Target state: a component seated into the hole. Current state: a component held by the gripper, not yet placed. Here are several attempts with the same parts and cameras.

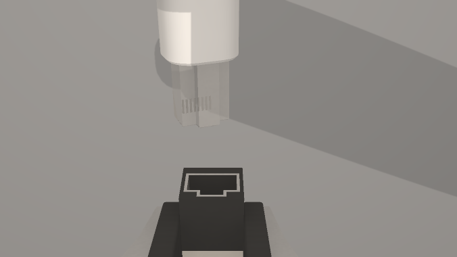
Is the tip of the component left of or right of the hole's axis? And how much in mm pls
2.2 mm left

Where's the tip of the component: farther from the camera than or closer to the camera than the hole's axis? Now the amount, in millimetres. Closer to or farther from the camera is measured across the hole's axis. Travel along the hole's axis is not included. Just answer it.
3.4 mm farther
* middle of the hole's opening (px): [212, 182]

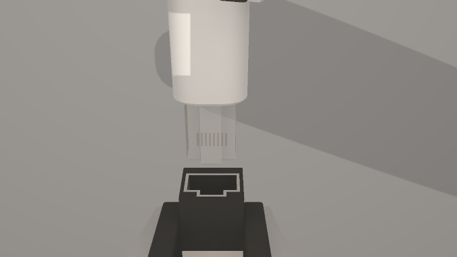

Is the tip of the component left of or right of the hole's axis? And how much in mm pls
0.0 mm

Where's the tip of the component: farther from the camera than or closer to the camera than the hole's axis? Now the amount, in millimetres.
0.1 mm farther
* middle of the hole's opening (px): [212, 182]

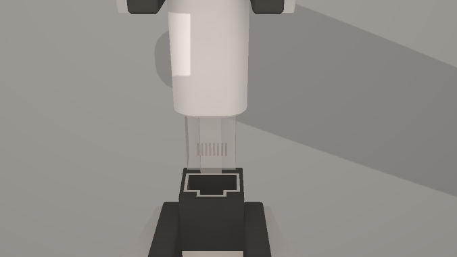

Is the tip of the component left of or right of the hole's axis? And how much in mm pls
0.0 mm

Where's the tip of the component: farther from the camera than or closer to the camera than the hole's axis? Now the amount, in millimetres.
0.0 mm
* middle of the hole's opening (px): [212, 182]

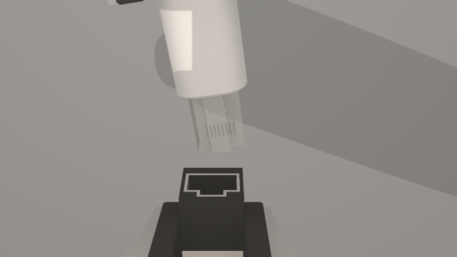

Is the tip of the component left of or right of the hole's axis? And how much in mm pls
2.6 mm right

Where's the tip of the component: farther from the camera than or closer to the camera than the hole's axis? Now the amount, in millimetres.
5.1 mm farther
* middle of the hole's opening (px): [212, 182]

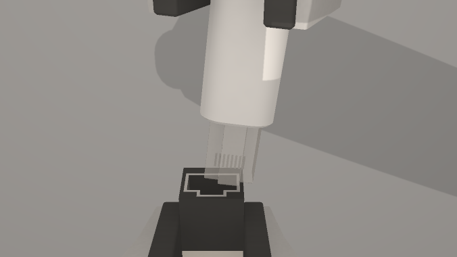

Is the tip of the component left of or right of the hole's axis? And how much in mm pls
4.0 mm right

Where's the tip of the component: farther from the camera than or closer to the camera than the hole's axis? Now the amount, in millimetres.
3.2 mm closer
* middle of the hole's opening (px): [212, 182]

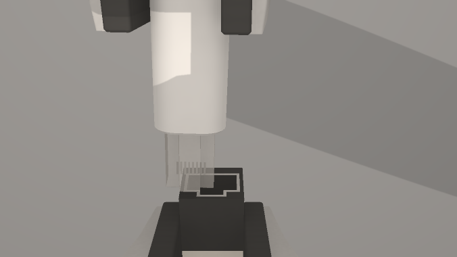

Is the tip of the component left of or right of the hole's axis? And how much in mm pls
5.5 mm left

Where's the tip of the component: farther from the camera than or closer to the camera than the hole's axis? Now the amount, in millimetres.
0.4 mm closer
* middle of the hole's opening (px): [212, 182]

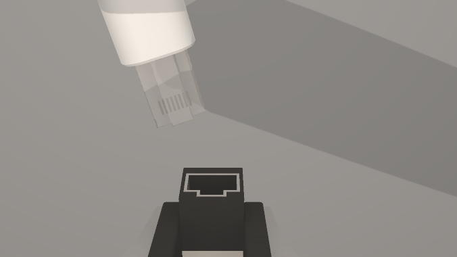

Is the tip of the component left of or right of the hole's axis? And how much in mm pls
7.2 mm left
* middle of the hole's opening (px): [212, 182]
